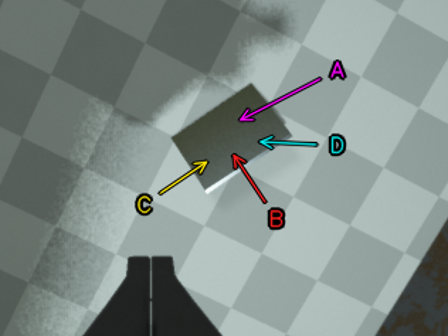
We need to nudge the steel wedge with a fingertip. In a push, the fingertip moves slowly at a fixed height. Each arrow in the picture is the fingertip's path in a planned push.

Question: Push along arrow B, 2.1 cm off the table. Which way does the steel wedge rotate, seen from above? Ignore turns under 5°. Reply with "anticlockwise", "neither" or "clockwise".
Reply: clockwise
